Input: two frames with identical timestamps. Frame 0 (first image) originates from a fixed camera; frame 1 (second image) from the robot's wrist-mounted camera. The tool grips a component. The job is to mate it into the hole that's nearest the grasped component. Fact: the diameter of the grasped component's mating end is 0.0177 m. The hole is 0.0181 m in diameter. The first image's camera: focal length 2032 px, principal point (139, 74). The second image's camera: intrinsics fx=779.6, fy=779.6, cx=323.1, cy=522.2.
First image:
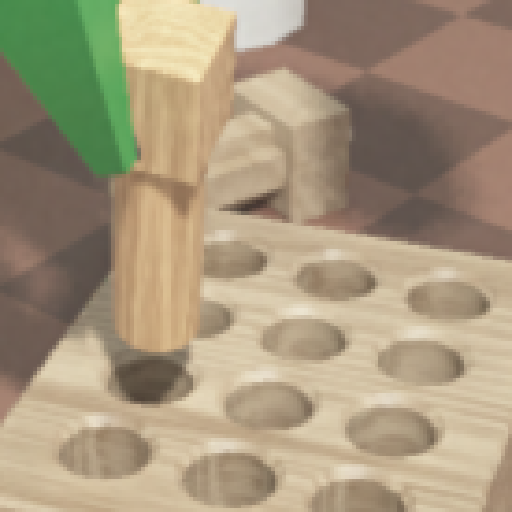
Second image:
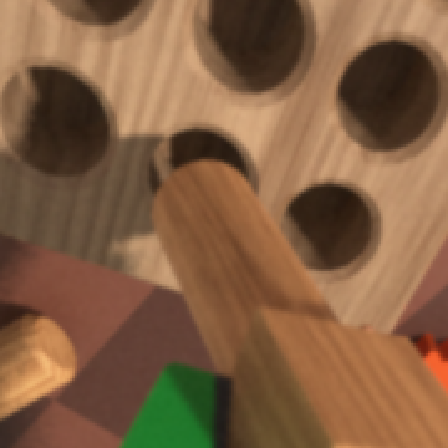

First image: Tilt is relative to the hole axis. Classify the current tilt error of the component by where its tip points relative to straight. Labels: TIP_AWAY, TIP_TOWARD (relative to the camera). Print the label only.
TIP_AWAY
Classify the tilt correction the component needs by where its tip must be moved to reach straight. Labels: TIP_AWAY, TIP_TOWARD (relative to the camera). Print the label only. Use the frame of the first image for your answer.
TIP_TOWARD
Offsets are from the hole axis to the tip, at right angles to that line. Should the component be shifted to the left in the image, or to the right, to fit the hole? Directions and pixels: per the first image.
It should be shifted to the left.
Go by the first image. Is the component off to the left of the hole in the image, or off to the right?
It's off to the right.
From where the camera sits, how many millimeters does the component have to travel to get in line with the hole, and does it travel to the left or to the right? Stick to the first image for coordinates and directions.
1.5 mm, to the left
